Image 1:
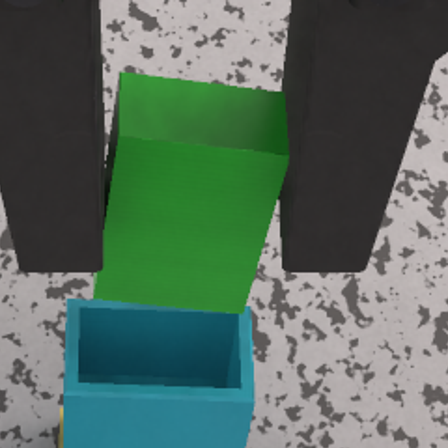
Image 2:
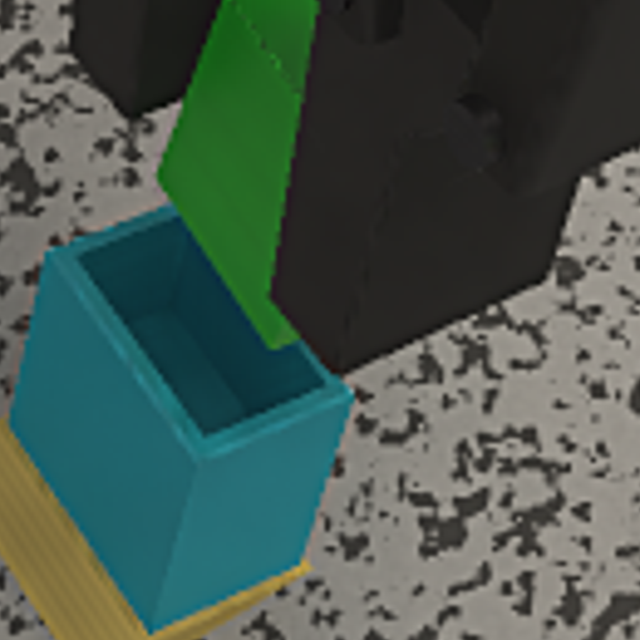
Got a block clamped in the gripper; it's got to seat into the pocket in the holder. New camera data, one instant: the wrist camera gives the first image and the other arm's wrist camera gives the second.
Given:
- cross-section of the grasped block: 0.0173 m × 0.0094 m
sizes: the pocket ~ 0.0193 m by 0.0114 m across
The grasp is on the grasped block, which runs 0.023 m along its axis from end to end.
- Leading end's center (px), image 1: (168, 276)
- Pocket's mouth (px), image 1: (159, 347)
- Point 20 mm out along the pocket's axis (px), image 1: (172, 222)
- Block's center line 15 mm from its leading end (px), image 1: (190, 173)
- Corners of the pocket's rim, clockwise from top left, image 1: (79, 307), (238, 313), (241, 388), (77, 382)
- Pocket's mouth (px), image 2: (199, 320)
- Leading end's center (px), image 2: (261, 244)
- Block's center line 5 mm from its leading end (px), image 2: (278, 205)
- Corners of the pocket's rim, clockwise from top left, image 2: (74, 255), (195, 208), (327, 385), (204, 438)
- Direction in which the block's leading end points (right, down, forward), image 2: [-0.26, 0.68, 0.68]
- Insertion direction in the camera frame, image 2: [-0.19, 0.73, 0.65]
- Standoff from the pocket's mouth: 8 mm
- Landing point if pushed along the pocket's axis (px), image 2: (243, 307)
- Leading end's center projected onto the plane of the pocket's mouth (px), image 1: (163, 322)
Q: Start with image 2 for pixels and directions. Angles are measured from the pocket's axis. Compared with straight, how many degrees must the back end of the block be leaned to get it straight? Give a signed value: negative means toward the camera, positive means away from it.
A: +2°
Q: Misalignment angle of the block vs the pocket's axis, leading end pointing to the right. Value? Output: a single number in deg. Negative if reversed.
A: -5
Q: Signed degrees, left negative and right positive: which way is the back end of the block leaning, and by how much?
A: +5°
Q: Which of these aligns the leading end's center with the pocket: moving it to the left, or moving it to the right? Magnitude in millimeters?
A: 3 mm left
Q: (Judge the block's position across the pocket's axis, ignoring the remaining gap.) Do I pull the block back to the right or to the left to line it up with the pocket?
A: left
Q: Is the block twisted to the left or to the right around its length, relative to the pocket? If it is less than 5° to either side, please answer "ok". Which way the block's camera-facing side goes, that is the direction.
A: ok
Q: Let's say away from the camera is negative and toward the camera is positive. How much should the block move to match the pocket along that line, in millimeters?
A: +2 mm
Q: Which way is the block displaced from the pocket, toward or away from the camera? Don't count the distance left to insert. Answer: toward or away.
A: away
